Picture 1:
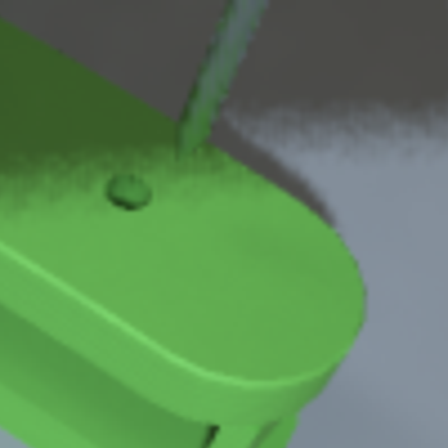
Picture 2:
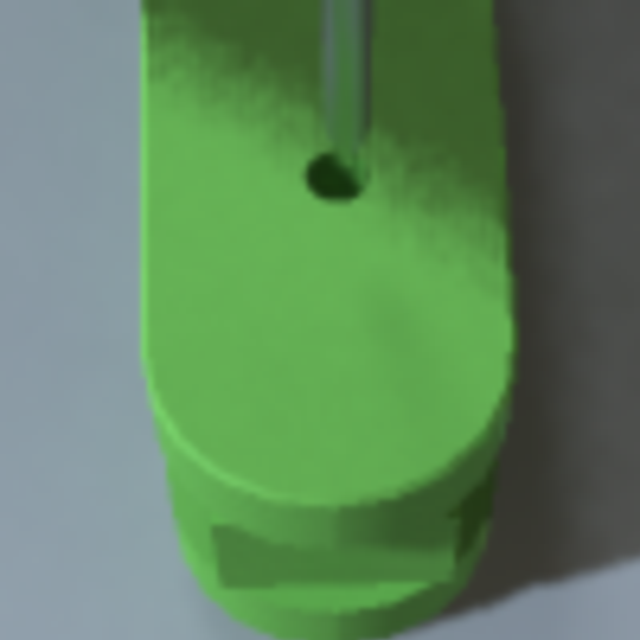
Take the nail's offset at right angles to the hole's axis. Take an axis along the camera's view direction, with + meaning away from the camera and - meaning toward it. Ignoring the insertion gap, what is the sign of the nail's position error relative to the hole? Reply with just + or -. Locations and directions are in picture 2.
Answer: -
